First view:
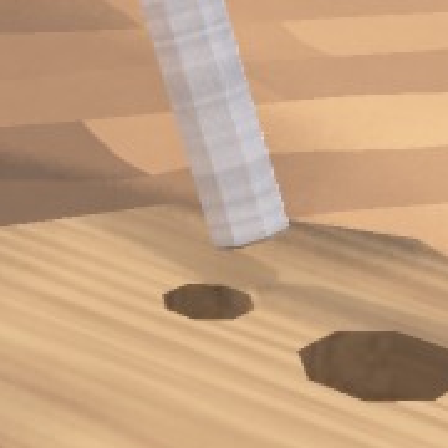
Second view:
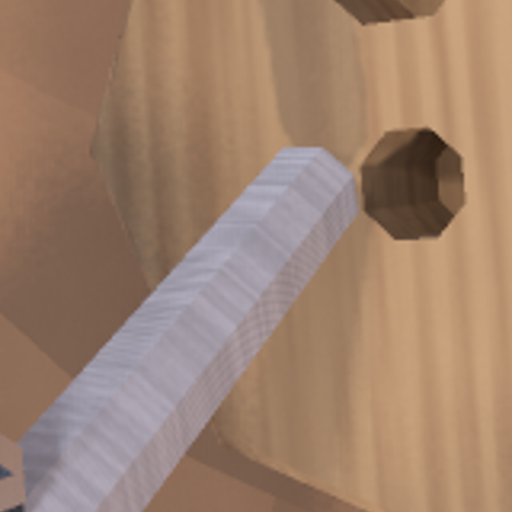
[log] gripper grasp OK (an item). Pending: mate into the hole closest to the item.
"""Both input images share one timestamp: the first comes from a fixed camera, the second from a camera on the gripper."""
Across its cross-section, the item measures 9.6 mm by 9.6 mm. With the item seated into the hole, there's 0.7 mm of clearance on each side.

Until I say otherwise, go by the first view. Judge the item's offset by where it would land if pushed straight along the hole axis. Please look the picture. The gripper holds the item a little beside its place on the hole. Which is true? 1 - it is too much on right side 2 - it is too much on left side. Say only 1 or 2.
1
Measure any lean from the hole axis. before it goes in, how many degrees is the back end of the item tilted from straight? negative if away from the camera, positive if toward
-10°
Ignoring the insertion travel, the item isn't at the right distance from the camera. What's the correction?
Bring it closer to the camera.
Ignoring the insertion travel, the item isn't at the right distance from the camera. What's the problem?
It's too far from the camera.
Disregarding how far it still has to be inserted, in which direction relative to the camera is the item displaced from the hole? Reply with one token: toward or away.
away
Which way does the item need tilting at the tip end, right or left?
Left
